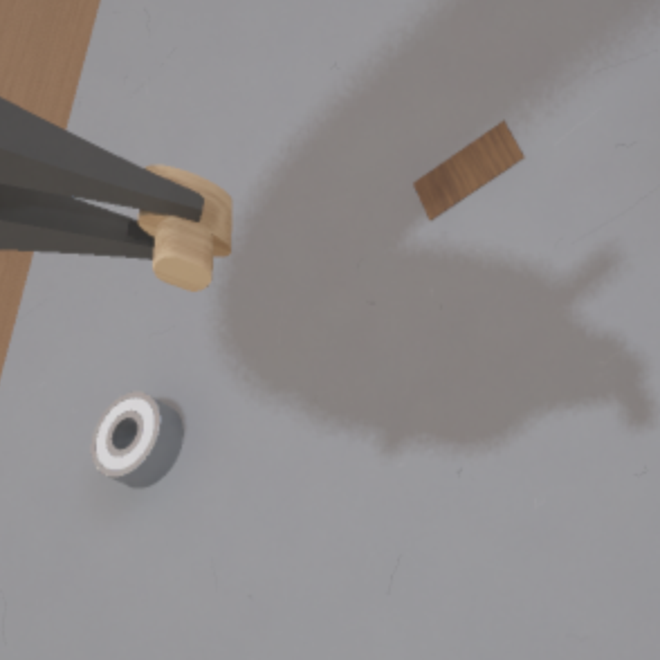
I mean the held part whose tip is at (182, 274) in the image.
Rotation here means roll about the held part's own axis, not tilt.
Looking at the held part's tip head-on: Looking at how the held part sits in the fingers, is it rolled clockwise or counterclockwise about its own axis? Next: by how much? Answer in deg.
9° clockwise
